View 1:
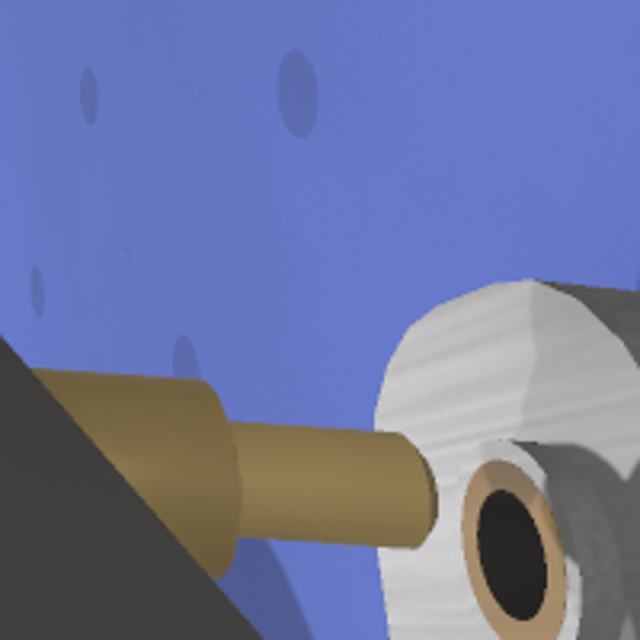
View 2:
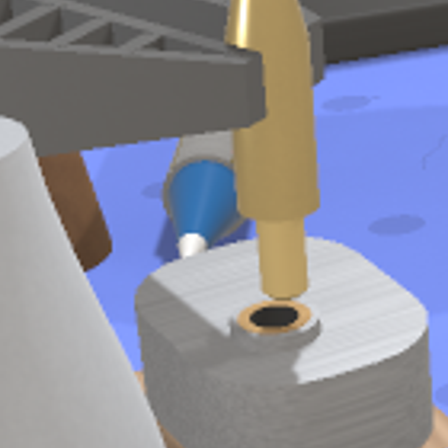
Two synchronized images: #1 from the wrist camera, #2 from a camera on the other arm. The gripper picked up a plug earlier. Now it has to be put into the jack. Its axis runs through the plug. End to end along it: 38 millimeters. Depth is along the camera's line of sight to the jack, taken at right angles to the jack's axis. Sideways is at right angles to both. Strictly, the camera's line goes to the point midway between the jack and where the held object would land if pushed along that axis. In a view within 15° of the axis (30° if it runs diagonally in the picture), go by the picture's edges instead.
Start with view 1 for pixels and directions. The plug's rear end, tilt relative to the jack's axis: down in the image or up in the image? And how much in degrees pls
2 deg down
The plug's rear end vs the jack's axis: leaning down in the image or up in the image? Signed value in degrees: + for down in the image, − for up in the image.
2
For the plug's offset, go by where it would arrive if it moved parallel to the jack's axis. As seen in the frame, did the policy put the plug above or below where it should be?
Above
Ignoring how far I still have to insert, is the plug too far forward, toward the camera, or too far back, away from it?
It's too far back.
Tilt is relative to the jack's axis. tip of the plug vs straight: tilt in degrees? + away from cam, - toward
-2°
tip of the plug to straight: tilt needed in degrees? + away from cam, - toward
+2°
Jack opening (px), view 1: (511, 554)
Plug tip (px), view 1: (419, 490)
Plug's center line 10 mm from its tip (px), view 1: (225, 477)
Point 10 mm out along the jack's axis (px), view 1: (313, 531)
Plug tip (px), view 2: (285, 294)
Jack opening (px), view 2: (274, 317)
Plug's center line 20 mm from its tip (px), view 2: (273, 131)
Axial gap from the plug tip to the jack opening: 4 mm
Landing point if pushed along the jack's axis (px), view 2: (288, 324)
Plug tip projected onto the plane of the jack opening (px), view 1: (494, 499)
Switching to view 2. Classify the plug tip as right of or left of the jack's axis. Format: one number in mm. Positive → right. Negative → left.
2
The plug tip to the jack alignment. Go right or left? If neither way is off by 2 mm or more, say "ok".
ok
